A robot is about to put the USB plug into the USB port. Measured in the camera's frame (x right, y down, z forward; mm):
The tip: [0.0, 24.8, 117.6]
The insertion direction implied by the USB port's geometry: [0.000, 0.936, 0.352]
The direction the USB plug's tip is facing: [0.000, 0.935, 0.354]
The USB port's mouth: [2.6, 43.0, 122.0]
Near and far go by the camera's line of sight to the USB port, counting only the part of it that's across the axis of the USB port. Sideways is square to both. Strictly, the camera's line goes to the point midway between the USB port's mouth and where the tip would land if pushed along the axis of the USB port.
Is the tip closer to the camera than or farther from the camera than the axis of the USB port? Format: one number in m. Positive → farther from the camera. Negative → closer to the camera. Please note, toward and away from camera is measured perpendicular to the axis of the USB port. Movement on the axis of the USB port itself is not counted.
0.0023
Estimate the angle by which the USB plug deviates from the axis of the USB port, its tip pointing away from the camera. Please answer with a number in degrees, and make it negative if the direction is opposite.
0
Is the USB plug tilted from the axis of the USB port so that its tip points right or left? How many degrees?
0°
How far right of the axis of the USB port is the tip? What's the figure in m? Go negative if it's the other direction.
-0.0027
